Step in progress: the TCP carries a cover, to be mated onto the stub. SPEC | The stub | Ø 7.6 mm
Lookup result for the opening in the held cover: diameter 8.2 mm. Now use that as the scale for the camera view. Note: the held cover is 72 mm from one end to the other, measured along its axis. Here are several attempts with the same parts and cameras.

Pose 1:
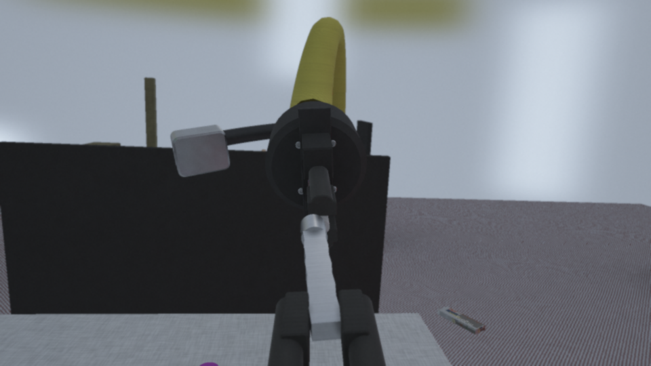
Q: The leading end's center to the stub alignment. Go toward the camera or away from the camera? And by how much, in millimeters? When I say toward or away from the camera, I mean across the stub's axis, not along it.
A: Away, 4 mm
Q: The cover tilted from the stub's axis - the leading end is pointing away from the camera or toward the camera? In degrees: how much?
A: Toward, 2.7°
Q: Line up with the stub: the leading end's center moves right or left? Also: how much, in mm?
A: Right, 4 mm
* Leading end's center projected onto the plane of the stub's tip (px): (312, 221)

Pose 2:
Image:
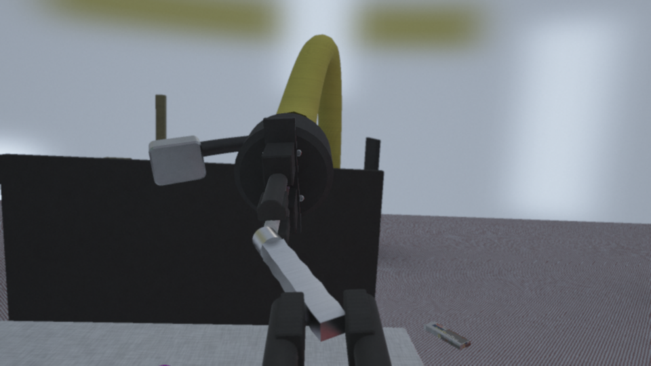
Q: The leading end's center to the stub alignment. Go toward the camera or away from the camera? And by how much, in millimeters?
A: Away, 3 mm
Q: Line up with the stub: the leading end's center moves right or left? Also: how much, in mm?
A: Right, 2 mm
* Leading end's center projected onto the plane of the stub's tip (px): (267, 225)

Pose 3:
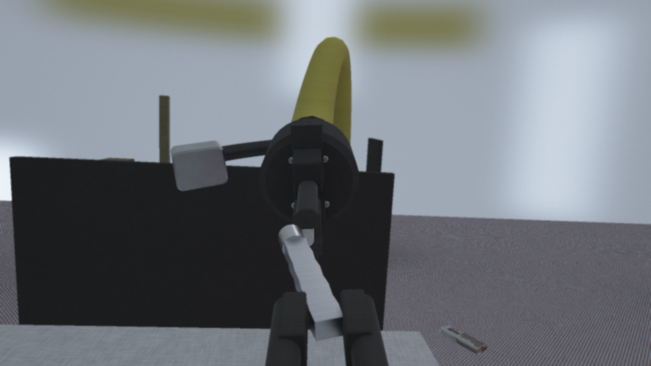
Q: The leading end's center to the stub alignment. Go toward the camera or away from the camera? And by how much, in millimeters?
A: Away, 5 mm
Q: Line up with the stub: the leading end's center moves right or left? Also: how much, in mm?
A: Right, 8 mm
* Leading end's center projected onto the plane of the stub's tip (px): (291, 229)

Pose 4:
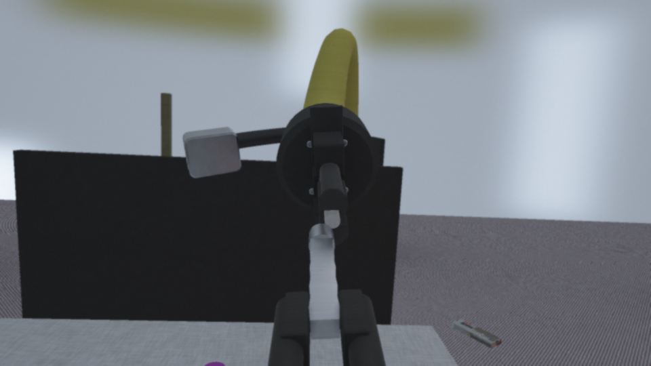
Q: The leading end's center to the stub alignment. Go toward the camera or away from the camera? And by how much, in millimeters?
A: Toward, 7 mm
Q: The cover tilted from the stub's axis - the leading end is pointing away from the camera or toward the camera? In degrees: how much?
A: 0.0°
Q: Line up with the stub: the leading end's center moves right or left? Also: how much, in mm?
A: Right, 6 mm
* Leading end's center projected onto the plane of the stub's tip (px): (321, 234)

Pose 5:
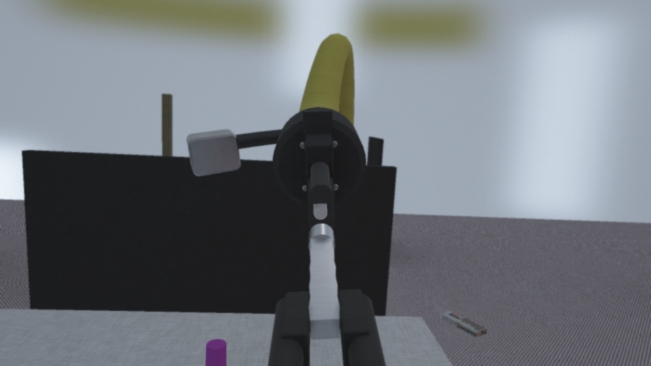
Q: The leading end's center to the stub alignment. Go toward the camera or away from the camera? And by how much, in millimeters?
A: 0 mm
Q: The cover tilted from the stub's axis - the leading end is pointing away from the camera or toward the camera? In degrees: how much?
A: 0.0°
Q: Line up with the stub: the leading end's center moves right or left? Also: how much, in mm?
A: 0 mm
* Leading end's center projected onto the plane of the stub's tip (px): (320, 213)

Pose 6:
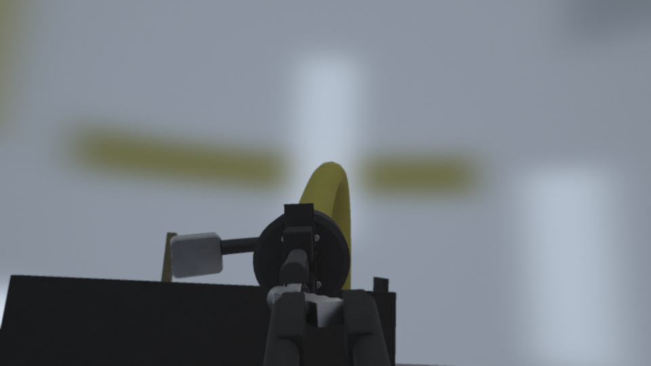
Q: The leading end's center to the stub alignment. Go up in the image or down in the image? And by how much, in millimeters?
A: 0 mm
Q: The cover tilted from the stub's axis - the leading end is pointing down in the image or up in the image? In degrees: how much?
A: Down, 9.4°
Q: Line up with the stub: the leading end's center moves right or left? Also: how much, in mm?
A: Right, 6 mm
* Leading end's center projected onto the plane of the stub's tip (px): (281, 293)

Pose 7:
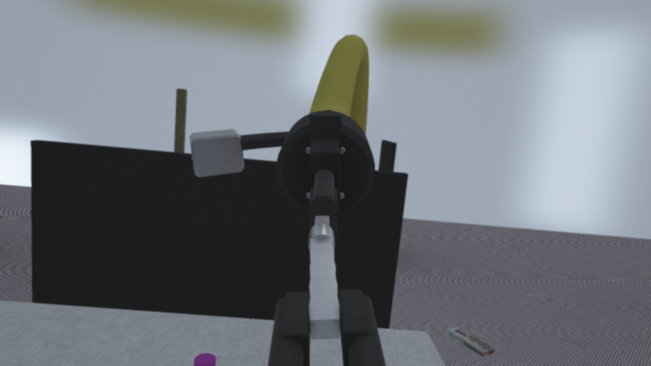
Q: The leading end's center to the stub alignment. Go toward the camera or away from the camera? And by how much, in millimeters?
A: 0 mm
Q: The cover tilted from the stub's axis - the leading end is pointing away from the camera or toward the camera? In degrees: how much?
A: 0.0°
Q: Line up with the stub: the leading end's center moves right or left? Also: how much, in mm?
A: 0 mm
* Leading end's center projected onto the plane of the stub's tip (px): (321, 226)

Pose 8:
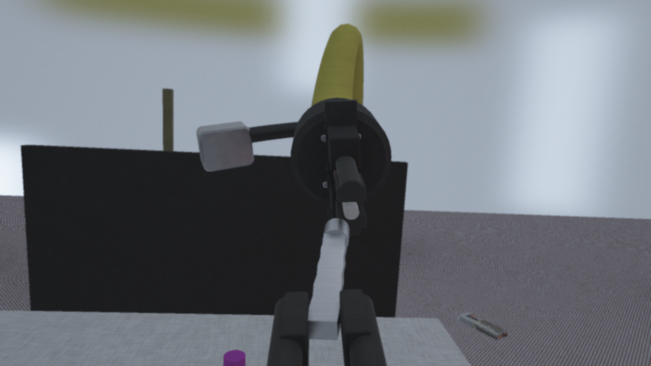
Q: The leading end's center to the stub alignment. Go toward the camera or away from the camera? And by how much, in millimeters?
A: Toward, 4 mm
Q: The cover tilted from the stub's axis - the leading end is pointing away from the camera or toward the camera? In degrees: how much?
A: Toward, 1.2°
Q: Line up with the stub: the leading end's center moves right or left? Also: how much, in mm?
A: Right, 8 mm
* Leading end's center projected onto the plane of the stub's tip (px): (336, 223)
